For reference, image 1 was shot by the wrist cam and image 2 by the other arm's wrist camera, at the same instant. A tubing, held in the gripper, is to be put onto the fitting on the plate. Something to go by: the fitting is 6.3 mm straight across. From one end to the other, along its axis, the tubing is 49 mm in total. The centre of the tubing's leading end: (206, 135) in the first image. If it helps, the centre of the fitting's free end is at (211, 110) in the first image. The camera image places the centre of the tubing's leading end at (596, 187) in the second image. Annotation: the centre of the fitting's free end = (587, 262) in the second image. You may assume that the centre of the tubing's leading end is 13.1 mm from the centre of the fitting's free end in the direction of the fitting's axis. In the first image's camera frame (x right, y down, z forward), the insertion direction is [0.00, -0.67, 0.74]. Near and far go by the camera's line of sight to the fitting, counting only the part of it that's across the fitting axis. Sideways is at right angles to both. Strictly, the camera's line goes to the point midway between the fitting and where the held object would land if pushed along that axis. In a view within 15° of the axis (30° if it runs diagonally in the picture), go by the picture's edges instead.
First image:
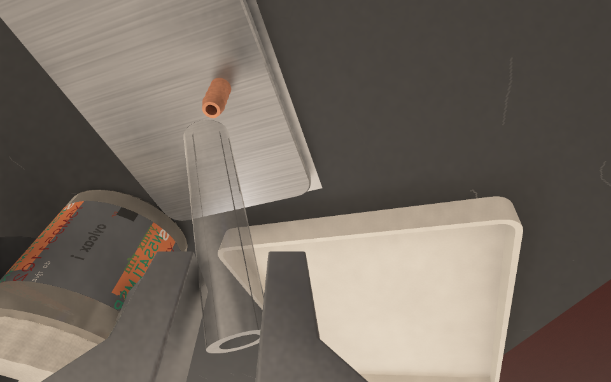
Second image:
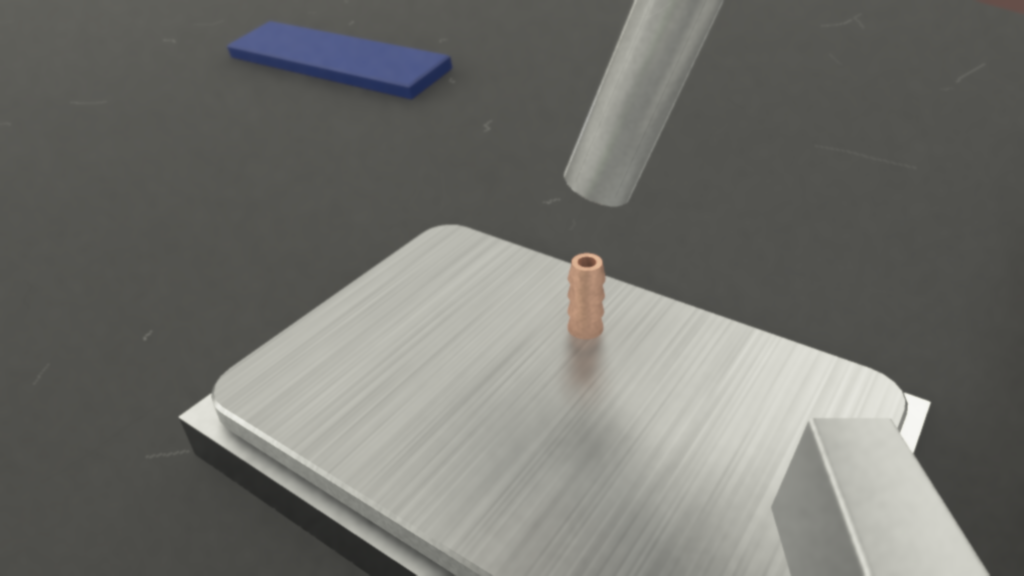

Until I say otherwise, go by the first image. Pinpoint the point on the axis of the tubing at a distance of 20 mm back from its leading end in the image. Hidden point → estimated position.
(217, 200)
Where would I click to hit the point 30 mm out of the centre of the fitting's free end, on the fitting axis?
(181, 180)
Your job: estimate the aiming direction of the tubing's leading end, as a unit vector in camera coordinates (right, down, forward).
[-0.28, -0.78, 0.55]
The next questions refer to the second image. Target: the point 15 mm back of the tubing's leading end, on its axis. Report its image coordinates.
(634, 99)
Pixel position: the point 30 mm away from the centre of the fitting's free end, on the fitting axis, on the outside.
(591, 85)
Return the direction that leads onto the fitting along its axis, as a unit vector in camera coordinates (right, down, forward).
[0.04, 0.81, 0.59]
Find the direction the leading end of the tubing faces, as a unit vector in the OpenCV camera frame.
[-0.31, 0.77, 0.55]
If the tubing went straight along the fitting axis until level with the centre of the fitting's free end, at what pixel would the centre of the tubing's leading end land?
(593, 258)
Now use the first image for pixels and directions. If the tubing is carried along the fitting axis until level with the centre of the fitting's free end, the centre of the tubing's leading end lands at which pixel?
(217, 109)
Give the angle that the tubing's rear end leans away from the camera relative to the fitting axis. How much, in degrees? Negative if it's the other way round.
2.8
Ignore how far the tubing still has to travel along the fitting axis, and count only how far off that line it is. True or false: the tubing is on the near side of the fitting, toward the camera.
True
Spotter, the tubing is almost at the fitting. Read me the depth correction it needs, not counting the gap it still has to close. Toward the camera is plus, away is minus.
-1 mm
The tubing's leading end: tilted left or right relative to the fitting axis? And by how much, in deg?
20.1° left
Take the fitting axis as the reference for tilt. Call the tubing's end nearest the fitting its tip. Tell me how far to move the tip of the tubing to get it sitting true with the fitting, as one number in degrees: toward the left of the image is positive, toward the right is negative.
-20.1°
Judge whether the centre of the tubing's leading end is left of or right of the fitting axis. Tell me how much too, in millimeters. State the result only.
1 mm right
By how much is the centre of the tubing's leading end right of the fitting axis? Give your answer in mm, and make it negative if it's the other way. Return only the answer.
1
